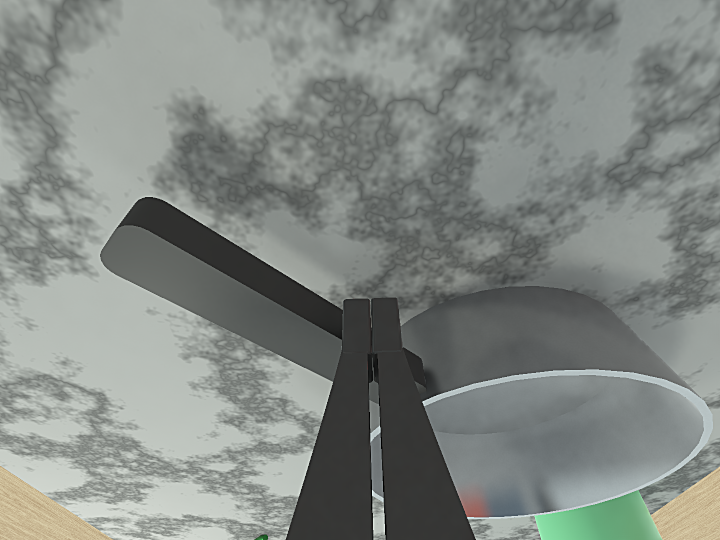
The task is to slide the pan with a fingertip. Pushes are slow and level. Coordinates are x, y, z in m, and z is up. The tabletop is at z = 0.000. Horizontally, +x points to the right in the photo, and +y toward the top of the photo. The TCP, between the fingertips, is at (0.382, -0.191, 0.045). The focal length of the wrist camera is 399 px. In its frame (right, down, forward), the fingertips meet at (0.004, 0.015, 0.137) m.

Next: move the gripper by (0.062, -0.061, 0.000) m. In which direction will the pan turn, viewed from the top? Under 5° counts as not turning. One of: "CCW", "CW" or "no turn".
CW

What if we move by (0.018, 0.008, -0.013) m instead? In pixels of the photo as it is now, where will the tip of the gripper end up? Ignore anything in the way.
(419, 270)

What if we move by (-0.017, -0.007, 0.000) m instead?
(323, 327)
